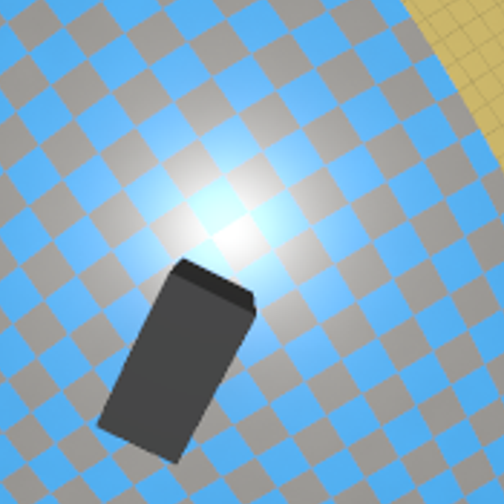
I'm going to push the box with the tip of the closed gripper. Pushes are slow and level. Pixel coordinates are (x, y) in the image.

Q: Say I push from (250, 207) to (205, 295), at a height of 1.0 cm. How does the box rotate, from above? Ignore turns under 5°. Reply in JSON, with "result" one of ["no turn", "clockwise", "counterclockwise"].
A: {"result": "no turn"}
